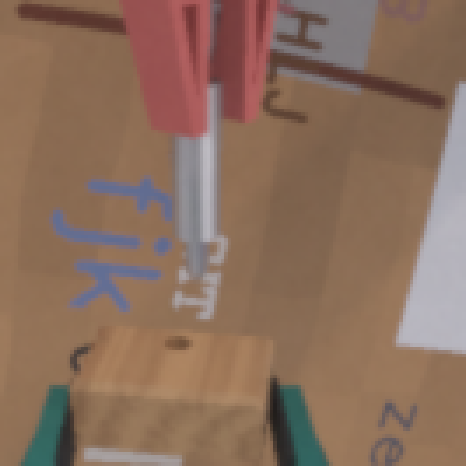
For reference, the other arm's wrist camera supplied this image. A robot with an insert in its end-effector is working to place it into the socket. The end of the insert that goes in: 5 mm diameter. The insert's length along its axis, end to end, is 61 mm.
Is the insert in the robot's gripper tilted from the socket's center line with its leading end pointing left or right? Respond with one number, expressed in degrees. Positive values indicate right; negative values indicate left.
0.0

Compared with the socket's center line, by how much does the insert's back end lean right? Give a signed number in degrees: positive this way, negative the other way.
0.0
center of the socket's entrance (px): [177, 343]
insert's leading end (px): [196, 279]
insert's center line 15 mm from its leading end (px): [196, 208]
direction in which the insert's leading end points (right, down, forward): [0.02, 0.83, 0.56]
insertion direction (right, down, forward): [0.02, 0.83, 0.56]
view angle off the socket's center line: 58.4°
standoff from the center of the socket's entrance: 17.1 mm
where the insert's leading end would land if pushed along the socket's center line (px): [196, 353]
